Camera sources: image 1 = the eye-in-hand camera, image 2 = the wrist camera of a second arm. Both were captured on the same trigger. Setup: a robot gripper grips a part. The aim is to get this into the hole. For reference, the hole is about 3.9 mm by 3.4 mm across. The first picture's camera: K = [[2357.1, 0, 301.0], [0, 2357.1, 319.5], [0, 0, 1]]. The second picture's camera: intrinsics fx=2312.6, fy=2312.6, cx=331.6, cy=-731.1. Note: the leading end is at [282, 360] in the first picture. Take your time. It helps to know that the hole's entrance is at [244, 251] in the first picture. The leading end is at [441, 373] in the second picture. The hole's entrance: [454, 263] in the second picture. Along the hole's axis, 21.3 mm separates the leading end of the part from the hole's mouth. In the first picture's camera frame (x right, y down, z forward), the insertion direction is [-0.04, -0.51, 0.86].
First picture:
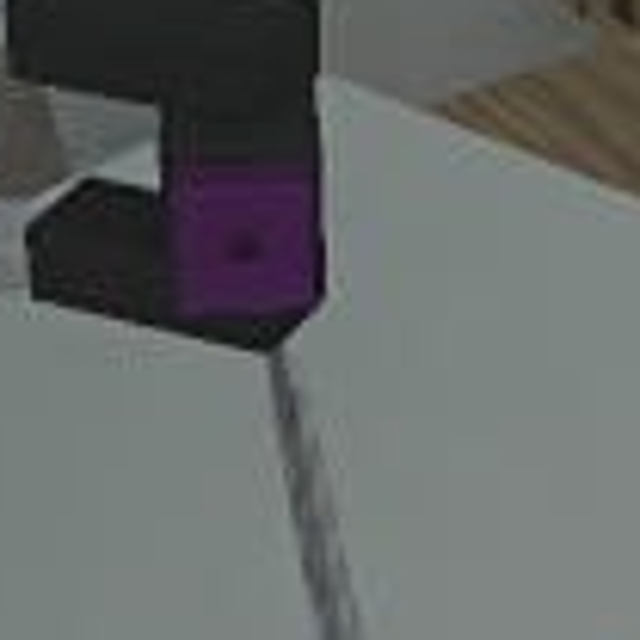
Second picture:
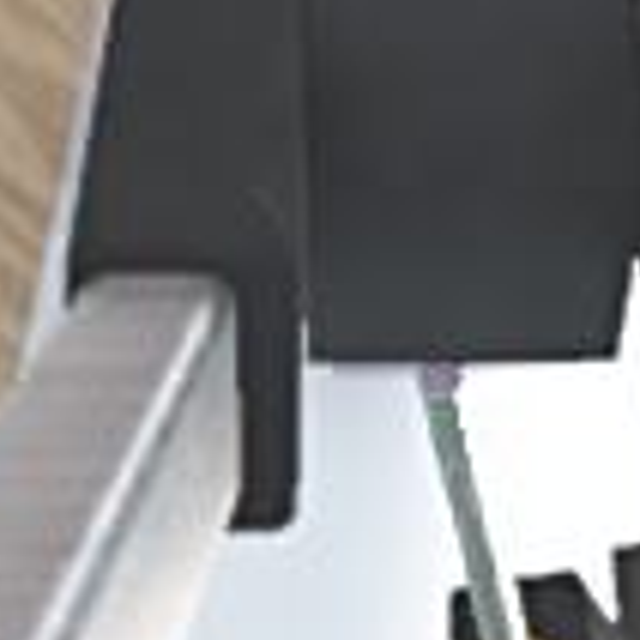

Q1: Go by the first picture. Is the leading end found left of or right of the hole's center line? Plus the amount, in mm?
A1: 3.2 mm right
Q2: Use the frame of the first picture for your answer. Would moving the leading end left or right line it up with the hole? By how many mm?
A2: 3.2 mm left
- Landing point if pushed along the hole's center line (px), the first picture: [275, 250]
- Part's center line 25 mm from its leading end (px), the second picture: [473, 509]
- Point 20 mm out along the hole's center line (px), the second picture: [443, 414]
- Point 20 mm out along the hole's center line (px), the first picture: [248, 354]
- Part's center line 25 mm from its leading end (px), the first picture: [307, 482]
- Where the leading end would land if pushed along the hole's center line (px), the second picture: [452, 211]
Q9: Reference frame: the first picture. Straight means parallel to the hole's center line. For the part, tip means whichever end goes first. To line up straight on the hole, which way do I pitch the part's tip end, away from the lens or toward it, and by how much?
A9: Toward the lens, 7°
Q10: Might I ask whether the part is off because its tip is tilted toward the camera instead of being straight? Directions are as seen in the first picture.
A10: No
